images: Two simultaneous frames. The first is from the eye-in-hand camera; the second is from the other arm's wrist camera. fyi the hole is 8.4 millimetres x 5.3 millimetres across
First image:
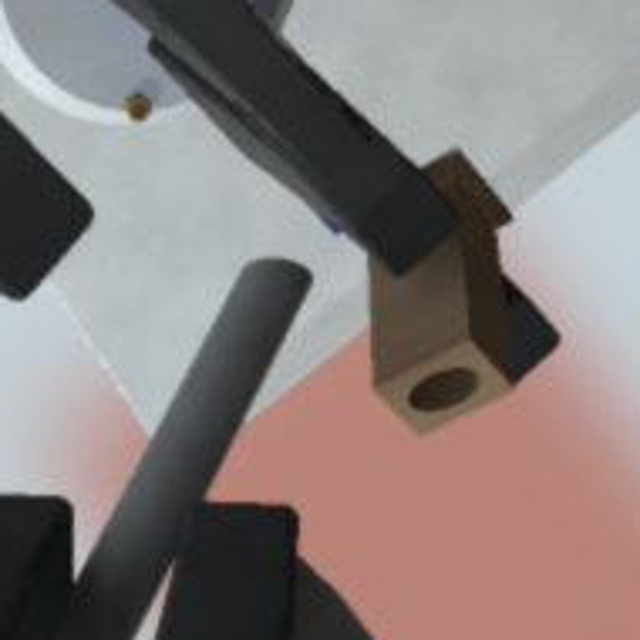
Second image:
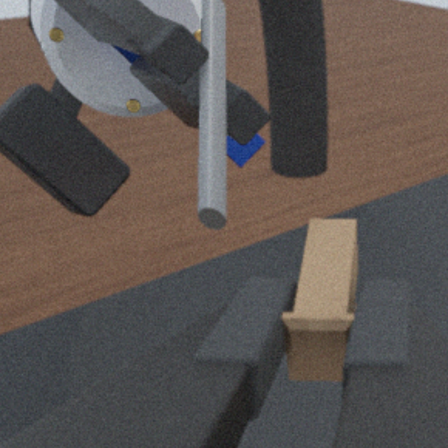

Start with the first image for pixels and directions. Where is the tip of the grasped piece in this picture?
(276, 277)
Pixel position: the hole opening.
(444, 389)
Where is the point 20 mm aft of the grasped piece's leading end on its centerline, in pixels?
(199, 426)
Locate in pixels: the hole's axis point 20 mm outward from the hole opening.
(454, 532)
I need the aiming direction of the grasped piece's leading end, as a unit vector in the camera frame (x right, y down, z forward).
[0.35, -0.74, 0.57]
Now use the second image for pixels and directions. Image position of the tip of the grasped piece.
(212, 219)
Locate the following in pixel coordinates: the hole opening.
(334, 243)
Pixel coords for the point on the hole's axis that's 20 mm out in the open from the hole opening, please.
(342, 186)
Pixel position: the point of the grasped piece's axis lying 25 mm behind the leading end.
(212, 123)
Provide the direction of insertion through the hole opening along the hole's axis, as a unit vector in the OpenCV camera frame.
[-0.03, 0.65, -0.76]
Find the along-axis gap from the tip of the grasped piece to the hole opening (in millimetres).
2.5
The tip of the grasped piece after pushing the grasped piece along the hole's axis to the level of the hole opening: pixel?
(209, 226)
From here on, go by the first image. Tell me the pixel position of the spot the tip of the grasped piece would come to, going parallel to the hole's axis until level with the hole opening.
(276, 260)
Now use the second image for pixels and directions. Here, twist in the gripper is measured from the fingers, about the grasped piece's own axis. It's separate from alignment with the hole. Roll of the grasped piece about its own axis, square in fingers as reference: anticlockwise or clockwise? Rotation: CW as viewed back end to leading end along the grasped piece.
anticlockwise
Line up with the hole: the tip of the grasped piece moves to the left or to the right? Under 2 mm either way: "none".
right
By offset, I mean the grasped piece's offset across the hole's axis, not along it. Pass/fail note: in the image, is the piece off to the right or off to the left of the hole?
Off to the left
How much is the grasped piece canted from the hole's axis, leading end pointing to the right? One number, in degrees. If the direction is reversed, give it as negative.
12
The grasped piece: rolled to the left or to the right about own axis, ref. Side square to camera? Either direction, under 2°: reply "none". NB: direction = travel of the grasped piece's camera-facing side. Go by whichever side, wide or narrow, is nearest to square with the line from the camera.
left
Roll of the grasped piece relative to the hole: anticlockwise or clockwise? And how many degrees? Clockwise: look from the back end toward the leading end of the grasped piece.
11° clockwise
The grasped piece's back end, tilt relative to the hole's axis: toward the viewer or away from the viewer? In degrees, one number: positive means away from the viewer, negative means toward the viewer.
-17
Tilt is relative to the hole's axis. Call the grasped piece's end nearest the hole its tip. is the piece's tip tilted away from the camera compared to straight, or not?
yes
